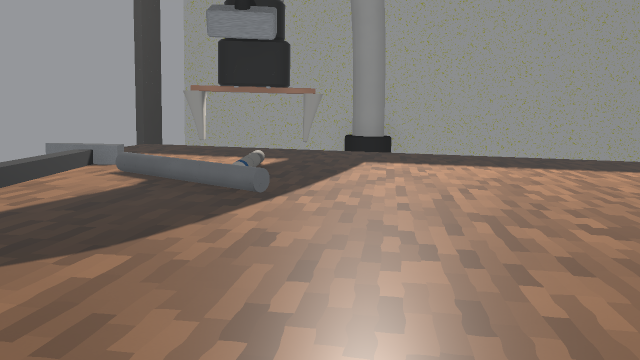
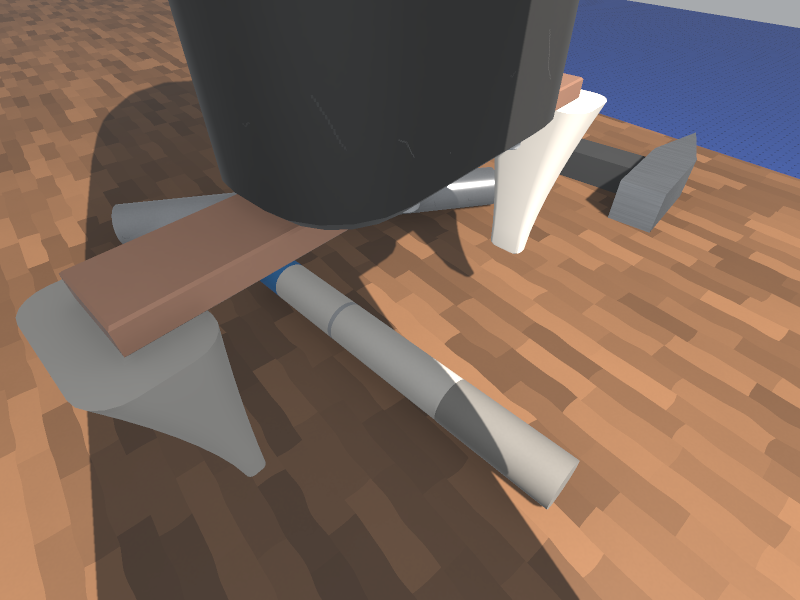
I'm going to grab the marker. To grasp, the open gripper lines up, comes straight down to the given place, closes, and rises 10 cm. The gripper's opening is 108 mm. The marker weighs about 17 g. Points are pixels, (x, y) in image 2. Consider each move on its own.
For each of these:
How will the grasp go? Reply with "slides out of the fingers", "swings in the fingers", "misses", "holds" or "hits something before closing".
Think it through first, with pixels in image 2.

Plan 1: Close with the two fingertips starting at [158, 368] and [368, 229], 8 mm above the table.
Way in: clear.
The fingers overlap it by 8 mm from their tips.
Width at the pads: 15 mm
Once gripped, the pads press on it head-on.
Weight: about 17 g
Center of mass: [386, 352], 57 mm horizontally from the middle of where it's gripped
The pads can hold that.
Answer: holds

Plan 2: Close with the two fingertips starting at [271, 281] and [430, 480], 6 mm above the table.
Way in: a finger hits the marker at [276, 258].
Answer: hits something before closing
